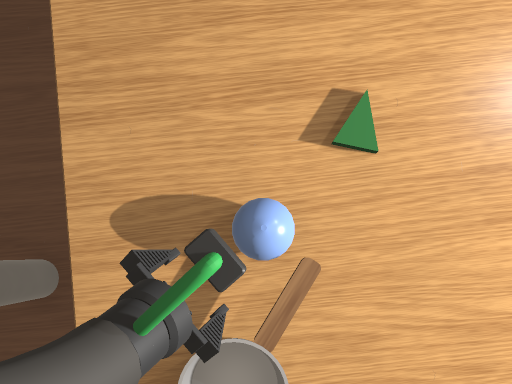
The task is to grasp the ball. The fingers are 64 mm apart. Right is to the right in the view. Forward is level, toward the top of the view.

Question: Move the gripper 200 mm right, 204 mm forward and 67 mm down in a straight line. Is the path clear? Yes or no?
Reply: Yes
